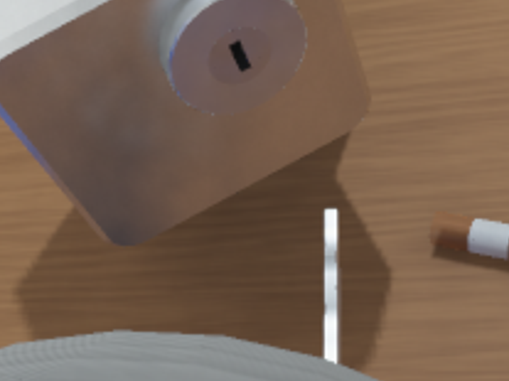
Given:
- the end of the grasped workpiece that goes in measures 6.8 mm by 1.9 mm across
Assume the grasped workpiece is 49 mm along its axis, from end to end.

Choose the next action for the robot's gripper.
Swing the grasped workpiece's tail end 27.5 degrees right and 7.8 degrees to the near side, pivoting on its tip. Twist it 5.2 degrees counterclockwise, as seen from its tail end. Then push it straight in.
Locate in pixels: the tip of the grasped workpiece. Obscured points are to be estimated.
(331, 212)
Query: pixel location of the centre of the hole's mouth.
(239, 56)
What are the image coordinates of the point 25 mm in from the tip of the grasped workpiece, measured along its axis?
(332, 351)
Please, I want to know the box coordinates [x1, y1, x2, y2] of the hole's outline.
[228, 39, 251, 72]
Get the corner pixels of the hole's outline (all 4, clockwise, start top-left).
(228, 45), (239, 39), (251, 66), (240, 72)
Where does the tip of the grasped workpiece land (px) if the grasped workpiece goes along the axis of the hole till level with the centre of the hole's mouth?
(240, 55)
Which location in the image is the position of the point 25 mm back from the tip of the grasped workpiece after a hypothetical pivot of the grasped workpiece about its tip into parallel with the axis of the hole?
(395, 321)
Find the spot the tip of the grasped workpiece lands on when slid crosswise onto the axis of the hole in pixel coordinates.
(331, 213)
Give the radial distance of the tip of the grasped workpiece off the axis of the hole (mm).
0.1 mm
